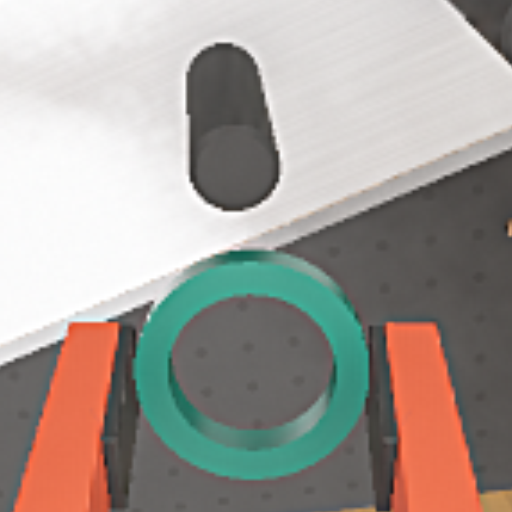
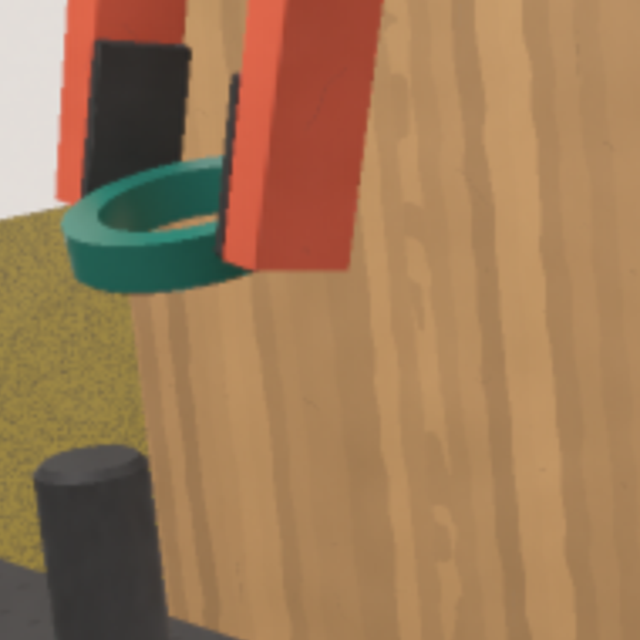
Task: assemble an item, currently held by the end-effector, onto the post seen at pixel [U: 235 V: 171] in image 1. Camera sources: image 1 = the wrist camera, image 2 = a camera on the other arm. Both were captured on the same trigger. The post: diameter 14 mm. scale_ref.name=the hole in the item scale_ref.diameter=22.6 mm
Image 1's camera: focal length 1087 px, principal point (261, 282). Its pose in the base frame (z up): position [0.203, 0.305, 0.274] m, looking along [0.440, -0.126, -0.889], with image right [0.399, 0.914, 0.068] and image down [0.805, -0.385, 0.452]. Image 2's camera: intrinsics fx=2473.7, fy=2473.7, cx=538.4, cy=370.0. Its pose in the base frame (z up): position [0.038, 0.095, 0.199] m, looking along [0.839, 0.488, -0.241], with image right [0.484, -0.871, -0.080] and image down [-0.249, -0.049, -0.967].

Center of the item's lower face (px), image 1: (252, 356)
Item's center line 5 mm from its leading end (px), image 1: (252, 370)
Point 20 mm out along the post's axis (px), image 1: (241, 225)
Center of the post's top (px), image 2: (90, 458)
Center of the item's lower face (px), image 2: (199, 245)
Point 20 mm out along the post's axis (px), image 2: (69, 296)
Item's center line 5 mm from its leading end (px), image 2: (190, 207)
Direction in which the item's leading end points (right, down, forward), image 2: [0.16, 0.91, 0.39]
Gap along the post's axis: 22.6 mm
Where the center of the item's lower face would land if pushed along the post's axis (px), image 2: (219, 422)
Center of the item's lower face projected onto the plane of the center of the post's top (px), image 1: (244, 283)
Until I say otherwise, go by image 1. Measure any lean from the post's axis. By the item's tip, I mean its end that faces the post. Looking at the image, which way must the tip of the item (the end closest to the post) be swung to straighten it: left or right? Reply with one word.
left
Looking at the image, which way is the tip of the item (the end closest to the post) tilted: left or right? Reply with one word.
right
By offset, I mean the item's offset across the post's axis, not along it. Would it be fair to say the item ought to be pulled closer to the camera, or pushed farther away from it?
pulled
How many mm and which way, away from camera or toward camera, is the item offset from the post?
18.8 mm away from the camera.
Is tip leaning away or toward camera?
away
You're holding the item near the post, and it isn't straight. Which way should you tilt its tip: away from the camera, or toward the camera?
toward
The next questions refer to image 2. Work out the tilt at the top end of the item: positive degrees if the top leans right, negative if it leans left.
-6°
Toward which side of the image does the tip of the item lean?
Right
